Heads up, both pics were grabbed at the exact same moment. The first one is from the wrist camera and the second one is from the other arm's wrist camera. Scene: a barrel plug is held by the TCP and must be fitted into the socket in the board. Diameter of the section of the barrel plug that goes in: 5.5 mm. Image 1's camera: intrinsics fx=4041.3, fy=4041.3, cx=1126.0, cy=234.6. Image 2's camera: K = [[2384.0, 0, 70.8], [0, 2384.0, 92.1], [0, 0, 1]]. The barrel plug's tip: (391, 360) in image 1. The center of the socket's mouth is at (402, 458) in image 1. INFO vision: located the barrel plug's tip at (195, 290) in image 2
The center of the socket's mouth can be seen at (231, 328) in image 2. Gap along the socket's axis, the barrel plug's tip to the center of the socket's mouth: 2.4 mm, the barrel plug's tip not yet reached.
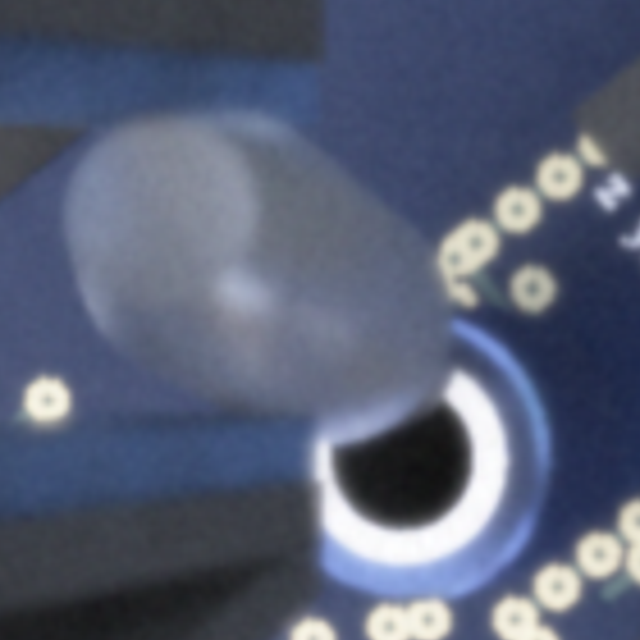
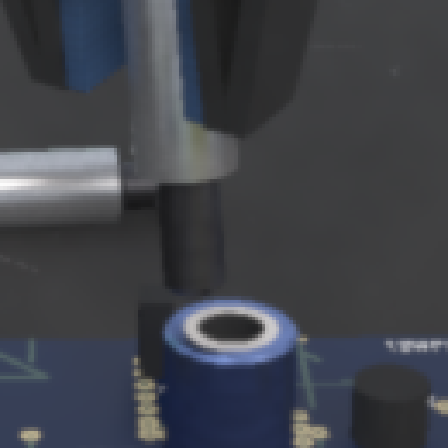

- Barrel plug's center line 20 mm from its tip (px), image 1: (271, 283)
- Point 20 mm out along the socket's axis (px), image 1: (238, 490)
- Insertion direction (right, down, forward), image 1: [0.10, 0.00, 0.99]
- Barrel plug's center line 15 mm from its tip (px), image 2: (183, 124)
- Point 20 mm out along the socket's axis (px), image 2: (236, 115)
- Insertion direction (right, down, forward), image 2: [0.00, 0.93, 0.37]
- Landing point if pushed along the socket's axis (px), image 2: (195, 314)
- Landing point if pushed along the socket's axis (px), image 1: (408, 358)
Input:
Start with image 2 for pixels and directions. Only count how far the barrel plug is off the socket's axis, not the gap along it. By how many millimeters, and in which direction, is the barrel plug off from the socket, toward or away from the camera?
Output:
2.3 mm away from the camera
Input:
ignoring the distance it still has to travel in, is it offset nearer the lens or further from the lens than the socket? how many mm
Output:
further from the lens, 2.3 mm
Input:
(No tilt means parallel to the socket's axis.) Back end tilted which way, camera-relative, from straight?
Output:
Away from the camera.
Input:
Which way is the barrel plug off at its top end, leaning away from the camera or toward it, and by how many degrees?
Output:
Away from the camera, 8.9°
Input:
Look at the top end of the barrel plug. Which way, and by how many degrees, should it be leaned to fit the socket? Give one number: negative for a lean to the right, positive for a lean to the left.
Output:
-5.3°
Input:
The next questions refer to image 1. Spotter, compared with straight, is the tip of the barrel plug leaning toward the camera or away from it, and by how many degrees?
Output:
Away from the camera, 6.0°
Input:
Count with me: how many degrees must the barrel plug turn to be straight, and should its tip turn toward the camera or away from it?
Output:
6.0 degrees, toward the camera.
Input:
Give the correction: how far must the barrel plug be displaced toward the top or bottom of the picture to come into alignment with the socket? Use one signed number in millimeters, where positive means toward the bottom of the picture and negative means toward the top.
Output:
+3.8 mm
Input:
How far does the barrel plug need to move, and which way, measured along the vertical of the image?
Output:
3.8 mm toward the bottom
